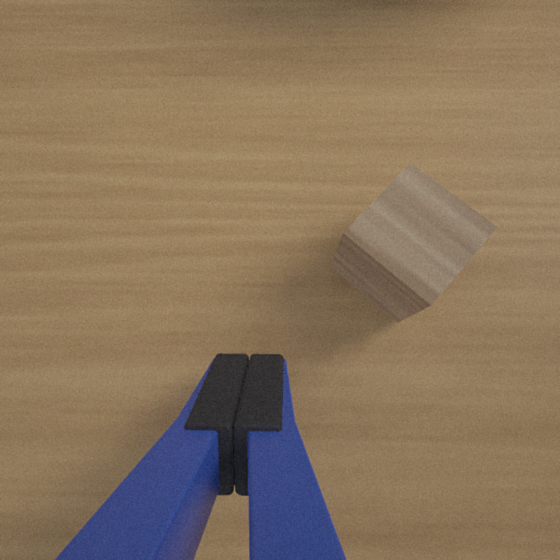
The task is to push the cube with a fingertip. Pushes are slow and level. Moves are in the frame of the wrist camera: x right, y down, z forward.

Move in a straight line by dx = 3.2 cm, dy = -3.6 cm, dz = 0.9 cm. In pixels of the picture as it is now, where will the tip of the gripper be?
(356, 254)

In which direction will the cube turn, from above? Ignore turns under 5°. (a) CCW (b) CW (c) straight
b

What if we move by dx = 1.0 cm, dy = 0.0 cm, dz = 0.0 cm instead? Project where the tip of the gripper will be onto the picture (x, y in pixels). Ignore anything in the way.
(286, 379)

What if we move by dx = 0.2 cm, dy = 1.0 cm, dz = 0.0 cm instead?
(255, 417)

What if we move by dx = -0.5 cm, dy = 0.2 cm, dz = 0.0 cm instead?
(232, 388)
